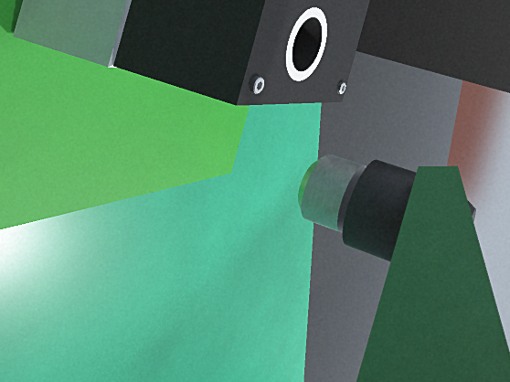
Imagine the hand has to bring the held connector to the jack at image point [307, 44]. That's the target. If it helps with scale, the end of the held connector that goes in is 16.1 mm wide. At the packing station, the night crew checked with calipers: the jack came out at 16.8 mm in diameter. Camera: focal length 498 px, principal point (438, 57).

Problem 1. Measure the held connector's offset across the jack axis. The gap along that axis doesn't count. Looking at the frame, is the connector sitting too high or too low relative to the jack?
Too low
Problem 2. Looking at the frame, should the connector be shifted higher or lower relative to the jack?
Higher
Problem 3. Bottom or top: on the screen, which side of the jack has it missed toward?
bottom
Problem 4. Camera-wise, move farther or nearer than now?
Farther
